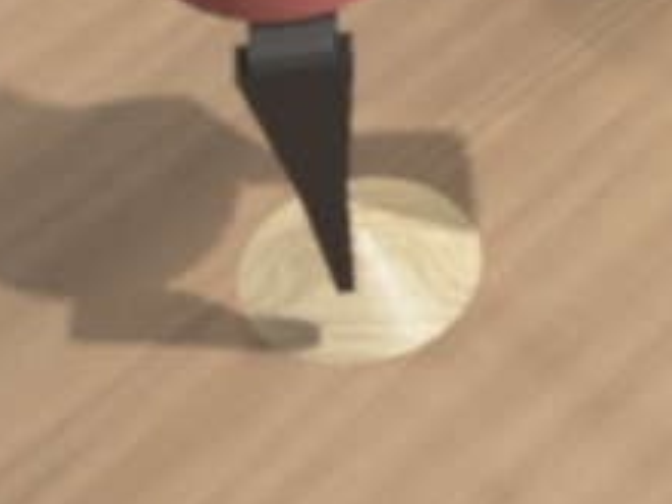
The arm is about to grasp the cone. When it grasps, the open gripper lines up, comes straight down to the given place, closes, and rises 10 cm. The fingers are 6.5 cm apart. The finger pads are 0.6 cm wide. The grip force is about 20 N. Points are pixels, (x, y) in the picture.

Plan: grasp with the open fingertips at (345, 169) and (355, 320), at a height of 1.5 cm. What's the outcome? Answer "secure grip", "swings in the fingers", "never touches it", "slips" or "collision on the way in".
slips
